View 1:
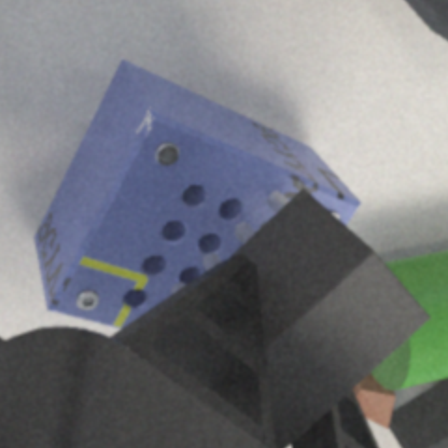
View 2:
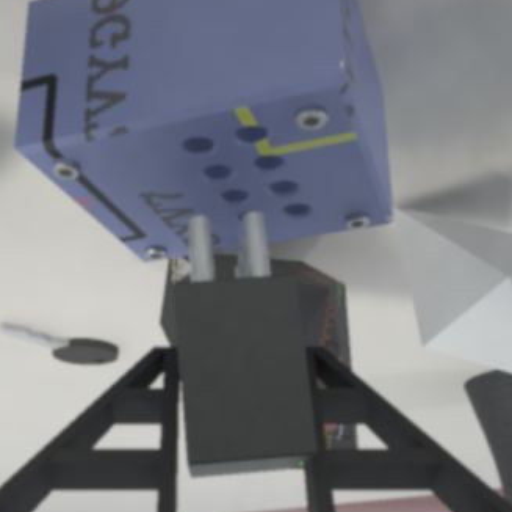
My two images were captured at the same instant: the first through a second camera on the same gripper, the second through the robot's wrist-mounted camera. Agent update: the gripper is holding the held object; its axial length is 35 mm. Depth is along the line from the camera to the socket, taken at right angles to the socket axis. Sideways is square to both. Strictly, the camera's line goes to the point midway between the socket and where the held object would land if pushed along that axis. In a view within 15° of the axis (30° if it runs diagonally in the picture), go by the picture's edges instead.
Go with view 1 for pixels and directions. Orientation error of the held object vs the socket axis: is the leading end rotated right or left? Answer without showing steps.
Left
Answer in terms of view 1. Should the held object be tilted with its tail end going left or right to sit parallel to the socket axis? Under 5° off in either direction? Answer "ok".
ok
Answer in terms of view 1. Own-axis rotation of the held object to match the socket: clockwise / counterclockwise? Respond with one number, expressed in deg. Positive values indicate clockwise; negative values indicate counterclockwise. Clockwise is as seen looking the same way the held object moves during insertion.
-21.2
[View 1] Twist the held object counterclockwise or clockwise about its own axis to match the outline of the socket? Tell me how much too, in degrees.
Counterclockwise, 21.2°
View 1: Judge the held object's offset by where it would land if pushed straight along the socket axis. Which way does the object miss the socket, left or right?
right
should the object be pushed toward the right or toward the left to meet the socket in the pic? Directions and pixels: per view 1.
toward the left
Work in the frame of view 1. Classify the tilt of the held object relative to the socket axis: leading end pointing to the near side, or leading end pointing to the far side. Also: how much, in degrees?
Far side, 6.3°
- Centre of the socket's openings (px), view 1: (182, 255)
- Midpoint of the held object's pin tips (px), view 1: (240, 258)
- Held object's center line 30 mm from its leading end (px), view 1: (304, 344)
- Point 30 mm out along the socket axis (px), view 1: (230, 357)
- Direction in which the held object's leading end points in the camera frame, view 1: [-0.32, -0.43, 0.84]
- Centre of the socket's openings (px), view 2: (251, 182)
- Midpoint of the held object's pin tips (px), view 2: (223, 245)
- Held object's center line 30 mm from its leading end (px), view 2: (241, 432)
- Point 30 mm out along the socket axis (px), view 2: (254, 370)
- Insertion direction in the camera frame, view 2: [0.00, -0.94, 0.34]
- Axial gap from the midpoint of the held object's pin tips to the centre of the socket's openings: 6.9 mm
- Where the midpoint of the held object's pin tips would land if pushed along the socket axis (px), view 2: (223, 207)
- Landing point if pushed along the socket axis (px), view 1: (229, 238)
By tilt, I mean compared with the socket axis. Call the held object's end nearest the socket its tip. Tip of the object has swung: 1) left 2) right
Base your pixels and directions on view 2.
1
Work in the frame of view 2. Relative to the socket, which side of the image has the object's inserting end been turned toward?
Left
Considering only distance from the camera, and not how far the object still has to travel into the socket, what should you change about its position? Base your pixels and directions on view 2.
Move it closer to the camera
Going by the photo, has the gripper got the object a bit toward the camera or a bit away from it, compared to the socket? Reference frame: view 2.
A bit away from the camera, 8.3 mm.
